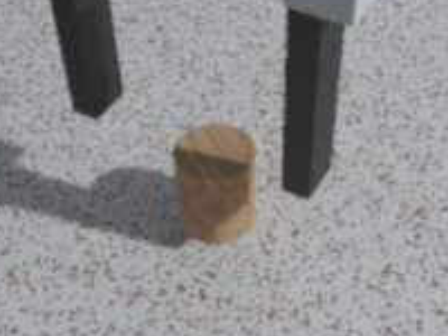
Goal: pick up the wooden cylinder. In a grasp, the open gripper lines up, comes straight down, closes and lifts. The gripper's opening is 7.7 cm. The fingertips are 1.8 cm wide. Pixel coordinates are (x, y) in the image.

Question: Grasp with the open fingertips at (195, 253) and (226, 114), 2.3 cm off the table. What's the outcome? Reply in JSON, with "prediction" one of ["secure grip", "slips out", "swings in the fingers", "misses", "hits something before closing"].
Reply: {"prediction": "secure grip"}
